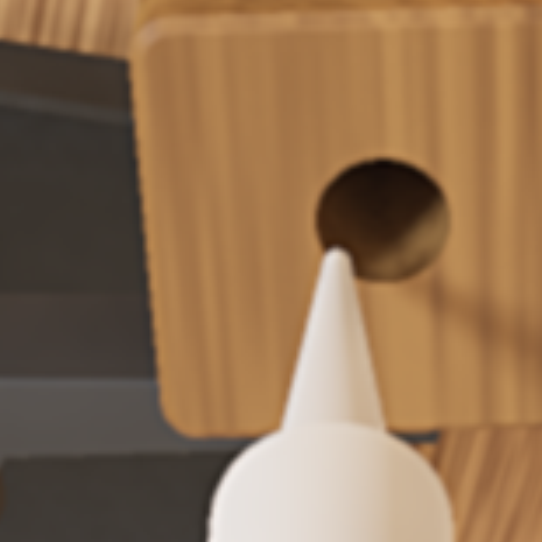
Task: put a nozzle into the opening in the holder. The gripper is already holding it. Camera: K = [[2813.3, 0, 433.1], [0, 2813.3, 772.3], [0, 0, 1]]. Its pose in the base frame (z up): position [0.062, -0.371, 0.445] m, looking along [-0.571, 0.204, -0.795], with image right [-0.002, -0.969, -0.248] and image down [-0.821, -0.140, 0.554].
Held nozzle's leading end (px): (337, 261)
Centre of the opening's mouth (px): (382, 221)
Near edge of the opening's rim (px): (383, 157)
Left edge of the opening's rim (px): (314, 221)
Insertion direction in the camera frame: [-0.02, -0.59, 0.81]
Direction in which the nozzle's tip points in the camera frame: [-0.02, -0.59, 0.81]
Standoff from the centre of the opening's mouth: 4 mm
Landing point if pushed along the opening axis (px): (337, 240)
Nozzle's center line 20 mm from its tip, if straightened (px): (334, 385)
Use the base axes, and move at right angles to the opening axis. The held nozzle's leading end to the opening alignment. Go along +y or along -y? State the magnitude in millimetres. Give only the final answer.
3 mm -y
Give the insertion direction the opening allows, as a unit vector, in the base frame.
[0.02, 0.27, -0.96]
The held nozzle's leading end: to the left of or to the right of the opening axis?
Left
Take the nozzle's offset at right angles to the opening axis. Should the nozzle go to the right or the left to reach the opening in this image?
The right
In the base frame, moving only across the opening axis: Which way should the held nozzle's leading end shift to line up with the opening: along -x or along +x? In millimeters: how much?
2 mm +x
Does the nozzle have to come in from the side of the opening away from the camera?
Yes
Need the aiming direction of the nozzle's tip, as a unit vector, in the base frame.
[0.02, 0.27, -0.96]
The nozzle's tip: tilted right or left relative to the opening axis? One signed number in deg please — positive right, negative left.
0
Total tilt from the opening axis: 0 degrees
